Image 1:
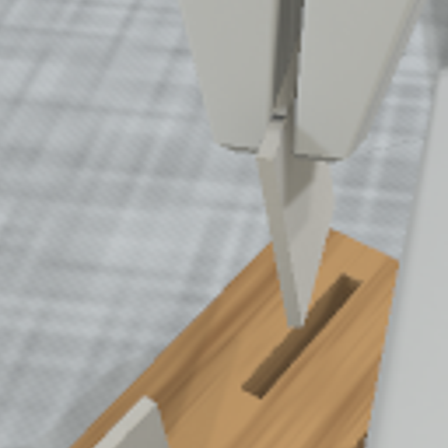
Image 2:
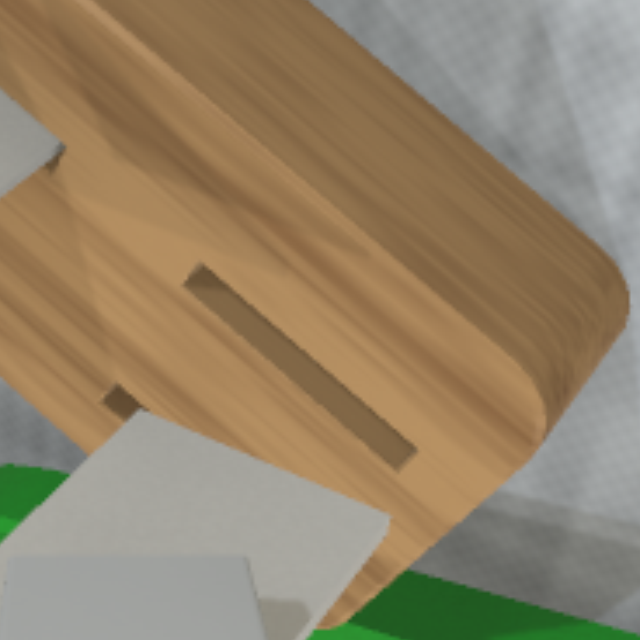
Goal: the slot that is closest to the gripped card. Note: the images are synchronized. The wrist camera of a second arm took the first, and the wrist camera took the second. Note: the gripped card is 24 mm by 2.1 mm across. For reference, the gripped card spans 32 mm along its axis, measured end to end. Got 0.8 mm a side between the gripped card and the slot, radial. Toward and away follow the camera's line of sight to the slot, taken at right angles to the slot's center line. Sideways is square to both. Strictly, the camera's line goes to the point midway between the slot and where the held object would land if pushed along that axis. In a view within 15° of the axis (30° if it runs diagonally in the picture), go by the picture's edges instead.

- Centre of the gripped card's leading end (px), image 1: (312, 264)
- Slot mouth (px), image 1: (303, 332)
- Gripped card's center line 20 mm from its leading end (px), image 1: (296, 162)
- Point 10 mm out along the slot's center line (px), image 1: (298, 289)
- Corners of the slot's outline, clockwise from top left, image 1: (342, 272), (362, 282), (260, 398), (239, 387)
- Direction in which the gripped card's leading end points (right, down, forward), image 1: [0.00, 0.72, 0.70]
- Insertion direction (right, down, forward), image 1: [-0.04, 0.70, 0.71]
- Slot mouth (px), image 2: (296, 367)
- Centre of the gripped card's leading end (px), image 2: (261, 468)
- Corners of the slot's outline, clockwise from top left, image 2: (197, 261), (416, 450), (394, 472), (180, 286)
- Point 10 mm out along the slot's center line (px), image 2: (241, 426)
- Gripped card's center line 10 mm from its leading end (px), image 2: (202, 533)
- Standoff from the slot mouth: 12.1 mm
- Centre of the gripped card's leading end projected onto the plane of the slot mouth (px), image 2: (327, 393)
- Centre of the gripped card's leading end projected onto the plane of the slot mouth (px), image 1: (318, 316)
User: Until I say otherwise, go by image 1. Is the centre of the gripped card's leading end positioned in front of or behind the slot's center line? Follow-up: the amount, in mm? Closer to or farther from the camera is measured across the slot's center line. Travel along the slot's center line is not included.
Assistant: Behind, 2.7 mm
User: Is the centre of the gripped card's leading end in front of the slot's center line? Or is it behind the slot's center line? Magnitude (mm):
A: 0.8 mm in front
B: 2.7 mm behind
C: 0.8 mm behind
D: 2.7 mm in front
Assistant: B
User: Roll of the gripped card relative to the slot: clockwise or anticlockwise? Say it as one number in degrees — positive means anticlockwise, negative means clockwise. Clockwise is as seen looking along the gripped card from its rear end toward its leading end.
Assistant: 25
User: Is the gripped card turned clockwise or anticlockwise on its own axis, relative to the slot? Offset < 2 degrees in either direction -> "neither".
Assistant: Anticlockwise
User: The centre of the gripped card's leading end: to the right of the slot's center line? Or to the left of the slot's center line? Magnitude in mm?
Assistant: Right, 2.4 mm
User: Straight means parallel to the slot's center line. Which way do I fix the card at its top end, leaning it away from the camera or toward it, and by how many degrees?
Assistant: Toward the camera, 2°
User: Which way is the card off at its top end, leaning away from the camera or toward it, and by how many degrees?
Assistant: Away from the camera, 2°
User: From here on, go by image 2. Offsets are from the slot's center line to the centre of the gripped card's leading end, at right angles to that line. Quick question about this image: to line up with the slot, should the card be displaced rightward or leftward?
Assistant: It should be displaced leftward.
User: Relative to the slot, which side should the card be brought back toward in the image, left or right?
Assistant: Left
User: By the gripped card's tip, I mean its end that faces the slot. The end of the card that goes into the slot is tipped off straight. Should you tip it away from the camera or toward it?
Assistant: toward
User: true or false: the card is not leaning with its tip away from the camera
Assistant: false
